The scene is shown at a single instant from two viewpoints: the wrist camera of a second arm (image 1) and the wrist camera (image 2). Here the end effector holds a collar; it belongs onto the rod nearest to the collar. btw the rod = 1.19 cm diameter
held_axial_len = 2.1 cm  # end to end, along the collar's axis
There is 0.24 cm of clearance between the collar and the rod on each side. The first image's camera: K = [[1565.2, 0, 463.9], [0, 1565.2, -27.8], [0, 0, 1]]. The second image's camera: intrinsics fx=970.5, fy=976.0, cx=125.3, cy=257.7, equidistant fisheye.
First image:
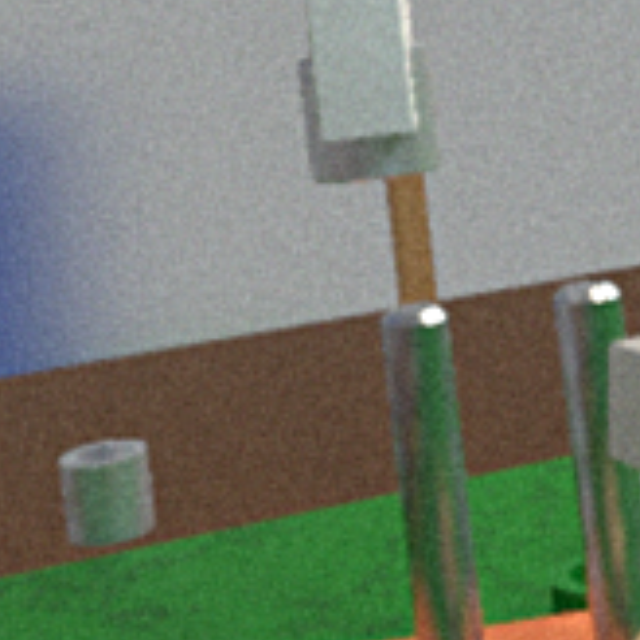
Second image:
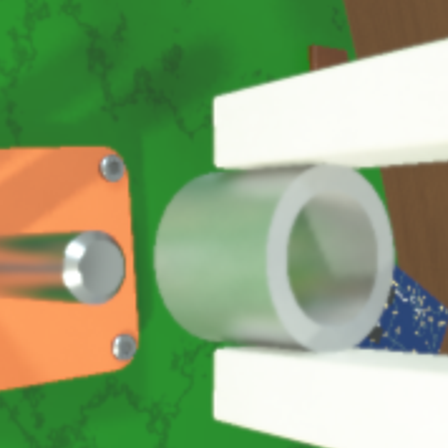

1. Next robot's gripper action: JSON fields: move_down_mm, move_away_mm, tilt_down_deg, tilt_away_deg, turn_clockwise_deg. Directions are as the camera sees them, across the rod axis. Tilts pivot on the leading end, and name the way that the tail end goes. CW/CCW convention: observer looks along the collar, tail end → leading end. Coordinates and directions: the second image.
{"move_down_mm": 1.7, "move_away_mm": -3.4, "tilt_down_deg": -1, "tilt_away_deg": 0, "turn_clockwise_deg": 0}
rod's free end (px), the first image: (412, 308)
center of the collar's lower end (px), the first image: (377, 172)
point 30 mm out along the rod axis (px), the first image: (393, 137)
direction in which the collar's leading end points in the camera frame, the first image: [0.12, 0.99, -0.02]
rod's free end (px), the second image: (101, 267)
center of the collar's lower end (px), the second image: (219, 257)
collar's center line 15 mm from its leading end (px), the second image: (297, 258)
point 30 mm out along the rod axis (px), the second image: (227, 269)
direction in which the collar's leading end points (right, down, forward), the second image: [-0.58, -0.01, 0.82]
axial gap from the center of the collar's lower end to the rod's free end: 24.5 mm
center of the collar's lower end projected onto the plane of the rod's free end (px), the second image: (119, 257)
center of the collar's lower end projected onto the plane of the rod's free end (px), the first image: (393, 312)
